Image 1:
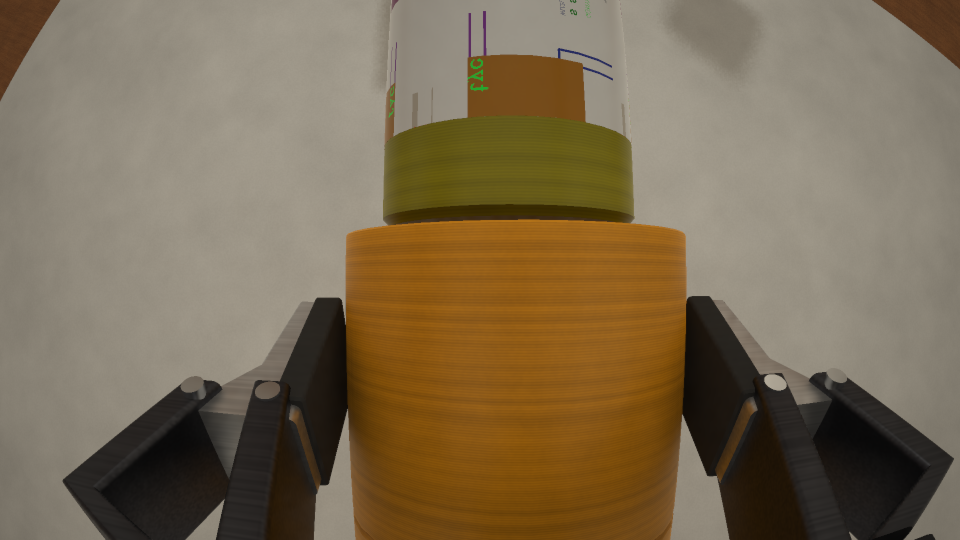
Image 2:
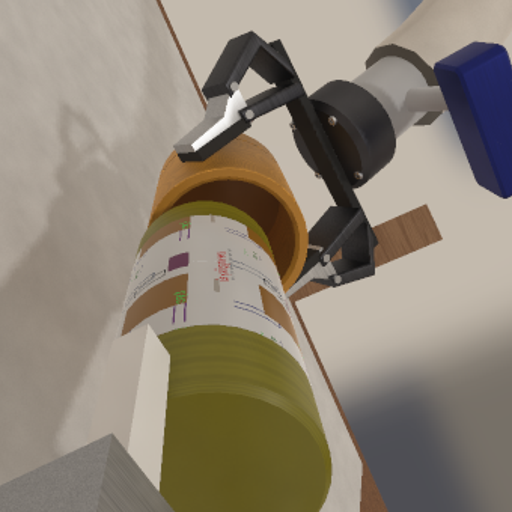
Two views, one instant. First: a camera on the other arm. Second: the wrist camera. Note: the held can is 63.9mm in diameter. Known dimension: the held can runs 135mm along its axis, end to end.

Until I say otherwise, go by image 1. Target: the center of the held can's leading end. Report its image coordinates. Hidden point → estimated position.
[508, 229]

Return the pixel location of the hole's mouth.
[515, 237]

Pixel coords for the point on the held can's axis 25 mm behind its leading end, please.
[507, 134]

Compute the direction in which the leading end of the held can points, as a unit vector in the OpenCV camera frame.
[0.00, 1.00, -0.03]

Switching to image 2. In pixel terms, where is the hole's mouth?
[227, 246]

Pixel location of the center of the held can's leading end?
[205, 263]

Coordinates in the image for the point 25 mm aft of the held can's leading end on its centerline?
[205, 288]

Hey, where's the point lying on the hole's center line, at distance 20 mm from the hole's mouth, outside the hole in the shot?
[230, 264]

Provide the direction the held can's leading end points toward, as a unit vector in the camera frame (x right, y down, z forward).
[-0.09, -0.38, 0.92]

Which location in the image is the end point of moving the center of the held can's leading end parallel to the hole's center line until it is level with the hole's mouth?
[205, 260]

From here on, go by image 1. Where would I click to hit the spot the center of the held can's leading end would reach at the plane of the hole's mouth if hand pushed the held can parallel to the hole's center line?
[508, 241]

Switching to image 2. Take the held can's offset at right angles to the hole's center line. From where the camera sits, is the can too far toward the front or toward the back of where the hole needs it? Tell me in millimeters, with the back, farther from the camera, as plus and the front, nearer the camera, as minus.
+6.4 mm

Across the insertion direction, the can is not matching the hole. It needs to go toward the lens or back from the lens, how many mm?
Toward the lens, 6.4 mm.

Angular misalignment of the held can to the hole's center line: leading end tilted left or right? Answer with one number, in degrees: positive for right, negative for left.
0

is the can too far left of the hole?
yes

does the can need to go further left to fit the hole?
no

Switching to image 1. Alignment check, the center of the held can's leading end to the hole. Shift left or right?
Right
